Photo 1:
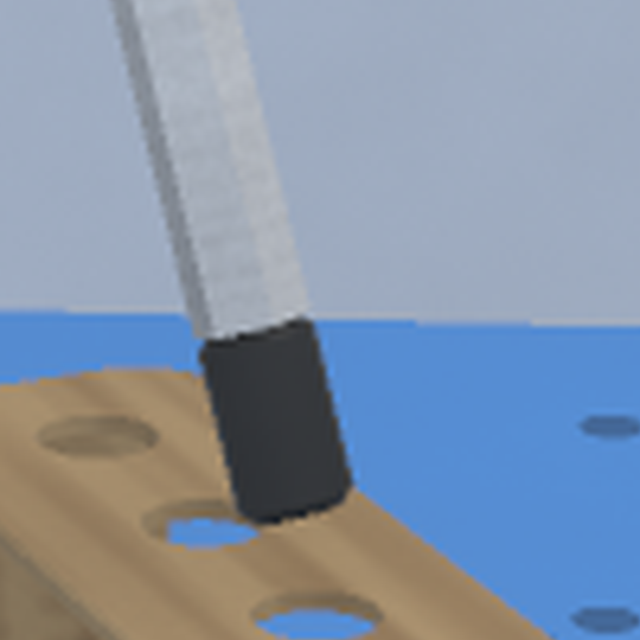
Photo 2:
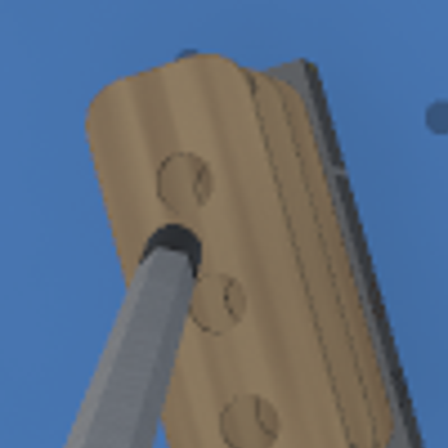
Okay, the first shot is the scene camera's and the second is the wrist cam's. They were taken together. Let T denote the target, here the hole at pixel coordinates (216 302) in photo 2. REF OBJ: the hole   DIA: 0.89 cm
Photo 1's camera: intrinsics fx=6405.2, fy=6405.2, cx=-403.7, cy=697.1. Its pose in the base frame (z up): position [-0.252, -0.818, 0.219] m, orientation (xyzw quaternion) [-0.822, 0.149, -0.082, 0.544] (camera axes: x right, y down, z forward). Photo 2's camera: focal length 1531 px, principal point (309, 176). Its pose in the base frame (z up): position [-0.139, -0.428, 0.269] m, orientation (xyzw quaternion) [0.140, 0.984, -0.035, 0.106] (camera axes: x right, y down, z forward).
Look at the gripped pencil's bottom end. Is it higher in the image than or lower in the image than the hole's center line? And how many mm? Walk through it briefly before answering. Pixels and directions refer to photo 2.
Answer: Leading end at (174, 249), hole at (216, 302)
Gap along the axis ≈ 3.6 mm
Pushed straight in, it lands at (181, 249)
Its miss has a component of 55.8 px up in the image
Scale that way ≈ 6.77 px/mm
Offset = 55.8 / 6.77 = 8.2 mm
So: higher, 8.2 mm
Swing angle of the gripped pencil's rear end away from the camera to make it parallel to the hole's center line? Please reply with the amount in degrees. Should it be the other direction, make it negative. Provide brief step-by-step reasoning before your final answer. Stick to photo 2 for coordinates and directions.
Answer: Leading end at (174, 249)
50 mm back along its center line: (136, 364)
If it were straight, that would be at (41, 253)
The difference has a component of 78.3 px closer to the camera
At about 8.26 px/mm, that's 78.3 / 8.26 = 9.5 mm
Its rear end leans asin(9.5 / 50) = 11° that way, so its leading end points farther from the camera
So: 11
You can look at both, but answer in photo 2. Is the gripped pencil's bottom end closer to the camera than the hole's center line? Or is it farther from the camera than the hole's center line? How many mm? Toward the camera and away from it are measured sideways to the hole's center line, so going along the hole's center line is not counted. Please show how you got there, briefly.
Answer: Photo 2: leading end at (174, 249), hole at (216, 302)
Photo 1: leading end at (298, 512), hole at (203, 522)
Let g be the gap along the axis, d the offset away from photo 2's camera, and s the offset downward in photo 2
s ≈ -8.2 mm
In photo 2 it looks 5.0 mm out along the axis: 0.28 g + 0.96 d + 0.06 s = 5.0
In photo 1 it looks 0.8 mm out along the axis: 0.93 g + 0.09 d + 0.36 s = 0.8
Solving: g = 3.6 mm, d = 4.7 mm
So: farther, 4.7 mm
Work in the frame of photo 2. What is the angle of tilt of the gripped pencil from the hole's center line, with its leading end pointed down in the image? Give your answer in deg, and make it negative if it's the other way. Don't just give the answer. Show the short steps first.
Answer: Leading end at (174, 249)
50 mm back along its center line: (136, 364)
If it were straight, that would be at (41, 253)
The difference has a component of 118.6 px down in the image
At about 8.77 px/mm, that's 118.6 / 8.77 = 13.5 mm
Its rear end leans asin(13.5 / 50) = 16° that way, so its leading end points up in the image
So: -16
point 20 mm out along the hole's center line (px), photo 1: (206, 253)
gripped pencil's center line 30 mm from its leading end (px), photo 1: (195, 90)
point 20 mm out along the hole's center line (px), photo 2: (175, 308)
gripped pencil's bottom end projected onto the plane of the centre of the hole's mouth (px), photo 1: (297, 560)
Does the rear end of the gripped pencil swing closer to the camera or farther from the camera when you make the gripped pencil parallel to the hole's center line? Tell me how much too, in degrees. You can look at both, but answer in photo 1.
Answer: closer, 13°
